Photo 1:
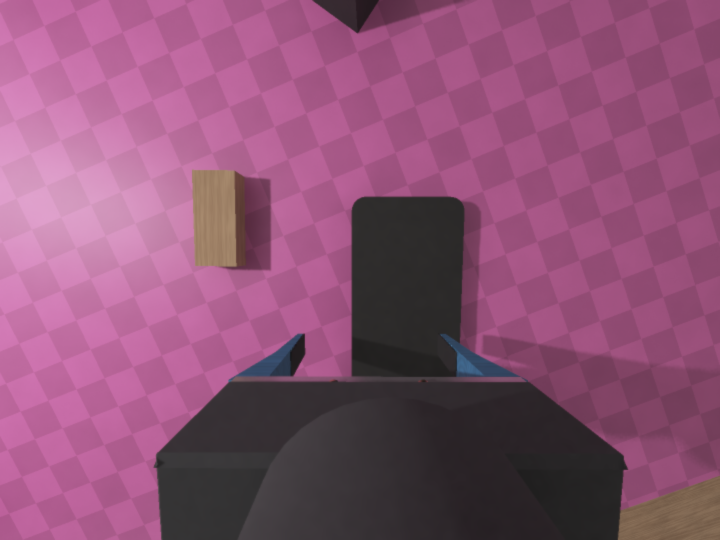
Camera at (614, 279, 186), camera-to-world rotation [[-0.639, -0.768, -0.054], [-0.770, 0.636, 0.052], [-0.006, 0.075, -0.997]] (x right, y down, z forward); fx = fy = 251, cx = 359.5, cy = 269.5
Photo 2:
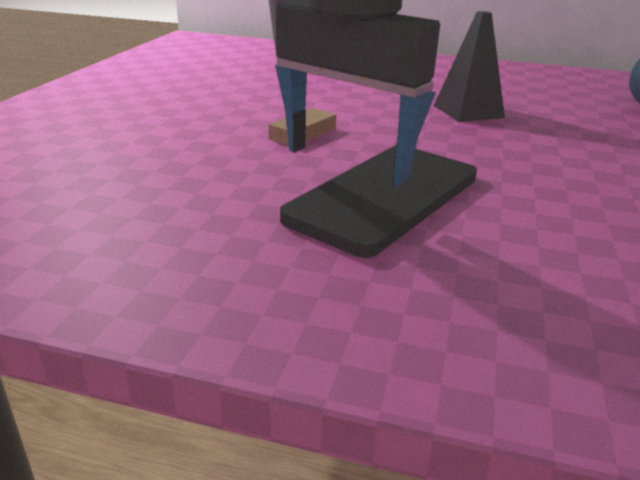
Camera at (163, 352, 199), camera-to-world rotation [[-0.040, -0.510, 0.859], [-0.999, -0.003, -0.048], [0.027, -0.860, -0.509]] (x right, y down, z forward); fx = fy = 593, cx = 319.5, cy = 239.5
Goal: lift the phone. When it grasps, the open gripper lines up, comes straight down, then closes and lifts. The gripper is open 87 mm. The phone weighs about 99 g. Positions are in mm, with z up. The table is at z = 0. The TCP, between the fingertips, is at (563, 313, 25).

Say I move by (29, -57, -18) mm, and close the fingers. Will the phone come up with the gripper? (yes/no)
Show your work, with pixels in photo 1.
Open fingertips: (344, 254) and (466, 254)
Their height above the table: 7 mm
Way in: clear.
The fingers overlap it by 3 mm from their tips.
Width at the pads: 77 mm
Once gripped, the pads press on it head-on.
Weight: about 99 g
Center of mass: (405, 311), 42 mm horizontally from the middle of where it's gripped
The pads can hold that.
Answer: yes

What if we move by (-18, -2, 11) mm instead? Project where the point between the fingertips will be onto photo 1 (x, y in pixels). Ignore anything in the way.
(392, 370)

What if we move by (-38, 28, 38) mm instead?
(379, 458)

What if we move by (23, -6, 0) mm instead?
(356, 311)

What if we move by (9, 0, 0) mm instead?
(362, 333)
